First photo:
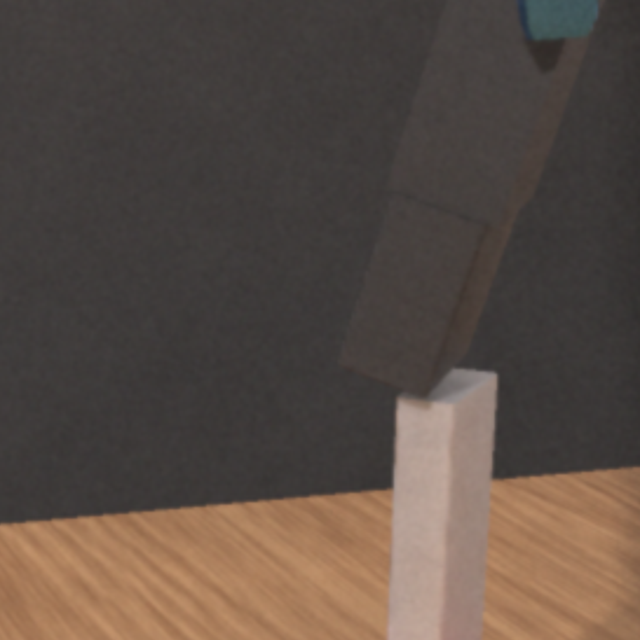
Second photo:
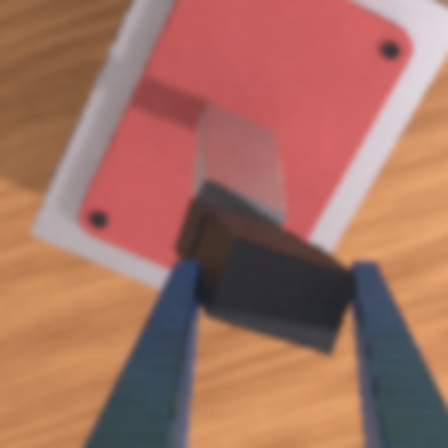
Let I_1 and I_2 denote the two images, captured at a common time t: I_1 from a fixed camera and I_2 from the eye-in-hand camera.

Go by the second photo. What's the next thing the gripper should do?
Swing the gripped object's rear end 9° to the left and 15° away from the viewer, pivoting on its leading end. Roll it 5° clockwise, as seen from its rear end. Move the gripped object 1 mm to the right and 5 mm toward the viewer. Then push it straight on.
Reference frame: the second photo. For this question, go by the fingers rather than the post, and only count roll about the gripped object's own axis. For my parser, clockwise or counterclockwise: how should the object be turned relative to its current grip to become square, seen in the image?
counterclockwise
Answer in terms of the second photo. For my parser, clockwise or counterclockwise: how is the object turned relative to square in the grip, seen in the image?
clockwise
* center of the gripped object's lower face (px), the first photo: [403, 359]
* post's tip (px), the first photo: [448, 385]
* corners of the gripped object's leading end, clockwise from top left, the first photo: [334, 365], [384, 322], [467, 354], [425, 400]
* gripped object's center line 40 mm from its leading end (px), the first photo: [515, 37]
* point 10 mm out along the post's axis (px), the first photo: [452, 303]
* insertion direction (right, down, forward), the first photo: [-0.01, 0.97, 0.26]
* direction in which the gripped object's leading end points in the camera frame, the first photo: [-0.26, 0.88, 0.39]
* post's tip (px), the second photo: [239, 210]
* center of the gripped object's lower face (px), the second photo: [234, 241]
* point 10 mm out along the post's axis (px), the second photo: [239, 231]
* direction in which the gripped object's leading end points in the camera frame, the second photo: [-0.19, -0.20, 0.96]
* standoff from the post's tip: 3 mm
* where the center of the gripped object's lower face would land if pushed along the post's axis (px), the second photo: [234, 235]
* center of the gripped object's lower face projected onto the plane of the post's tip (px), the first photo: [402, 382]
